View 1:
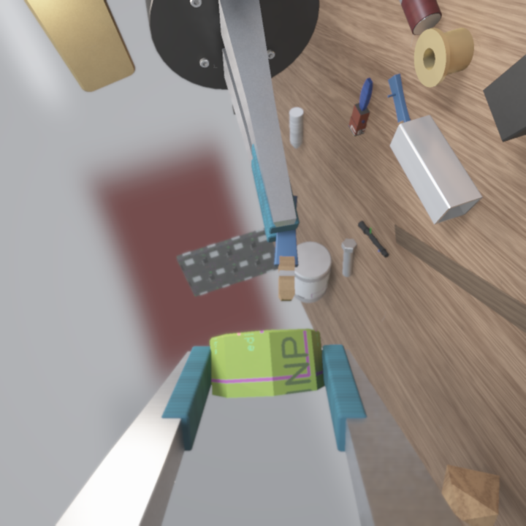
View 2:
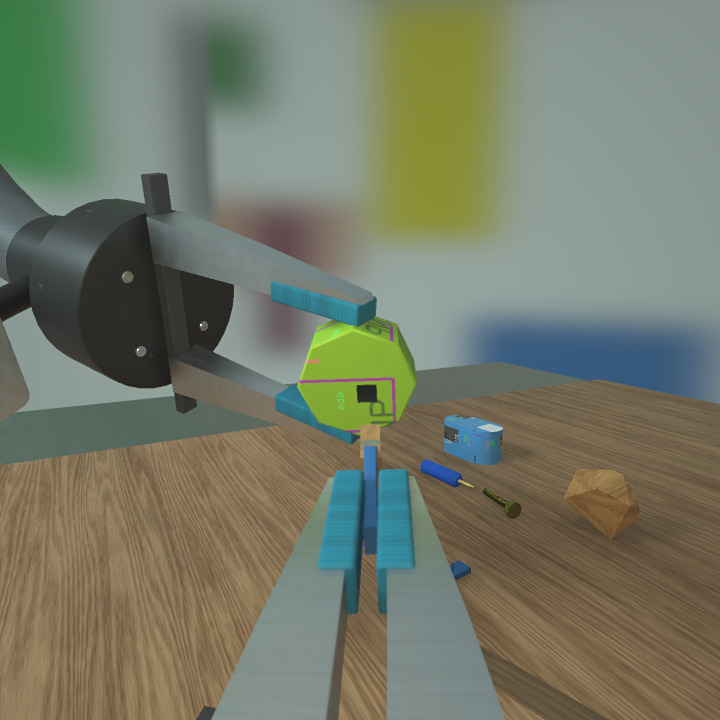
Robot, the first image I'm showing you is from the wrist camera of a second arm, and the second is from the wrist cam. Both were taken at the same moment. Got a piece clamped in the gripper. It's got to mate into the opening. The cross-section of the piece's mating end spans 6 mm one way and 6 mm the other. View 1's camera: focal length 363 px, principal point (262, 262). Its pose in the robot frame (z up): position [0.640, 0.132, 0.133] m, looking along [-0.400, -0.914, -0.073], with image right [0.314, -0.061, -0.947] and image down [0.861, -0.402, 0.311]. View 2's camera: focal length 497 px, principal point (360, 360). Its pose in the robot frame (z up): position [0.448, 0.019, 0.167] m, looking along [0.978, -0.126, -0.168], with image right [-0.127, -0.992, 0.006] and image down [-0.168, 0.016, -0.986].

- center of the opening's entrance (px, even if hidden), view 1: (273, 334)
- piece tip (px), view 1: (286, 300)
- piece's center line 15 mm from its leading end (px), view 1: (286, 263)
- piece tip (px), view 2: (370, 429)
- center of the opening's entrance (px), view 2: (366, 393)
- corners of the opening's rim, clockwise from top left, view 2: (356, 384), (376, 384), (377, 402), (357, 402)
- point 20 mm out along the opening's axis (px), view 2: (364, 424)
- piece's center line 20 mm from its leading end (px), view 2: (371, 472)
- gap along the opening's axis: 12.5 mm
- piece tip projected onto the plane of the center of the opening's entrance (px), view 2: (371, 409)
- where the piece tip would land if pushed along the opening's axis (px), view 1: (289, 333)

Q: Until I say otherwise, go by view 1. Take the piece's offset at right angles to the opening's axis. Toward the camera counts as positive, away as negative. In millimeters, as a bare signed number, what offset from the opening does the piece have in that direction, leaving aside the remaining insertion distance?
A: -1.9

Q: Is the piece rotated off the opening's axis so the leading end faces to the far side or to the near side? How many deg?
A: 2° to the near side

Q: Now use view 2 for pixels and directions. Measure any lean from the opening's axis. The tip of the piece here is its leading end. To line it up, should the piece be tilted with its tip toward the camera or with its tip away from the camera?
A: Tilt it 5° with its tip away from the camera.

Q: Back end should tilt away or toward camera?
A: toward

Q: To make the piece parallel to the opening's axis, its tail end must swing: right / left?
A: left
